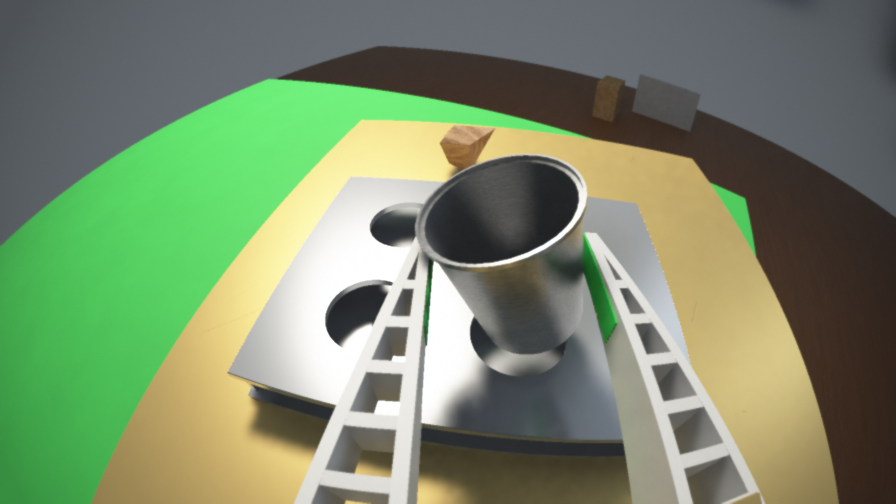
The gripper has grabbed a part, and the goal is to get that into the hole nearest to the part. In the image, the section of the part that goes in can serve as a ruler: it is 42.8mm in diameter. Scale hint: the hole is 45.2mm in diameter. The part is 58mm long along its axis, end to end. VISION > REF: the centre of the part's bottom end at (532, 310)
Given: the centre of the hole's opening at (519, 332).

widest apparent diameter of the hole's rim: 98 px
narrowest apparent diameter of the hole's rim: 80 px
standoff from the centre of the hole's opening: 16 mm
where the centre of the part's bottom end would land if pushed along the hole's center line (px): (526, 331)
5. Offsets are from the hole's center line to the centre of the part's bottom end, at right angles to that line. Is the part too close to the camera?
No.
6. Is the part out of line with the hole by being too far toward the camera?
No
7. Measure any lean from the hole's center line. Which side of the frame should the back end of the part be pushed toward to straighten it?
Right
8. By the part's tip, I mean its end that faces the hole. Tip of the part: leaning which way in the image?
Right
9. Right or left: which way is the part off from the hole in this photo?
It's off to the right.
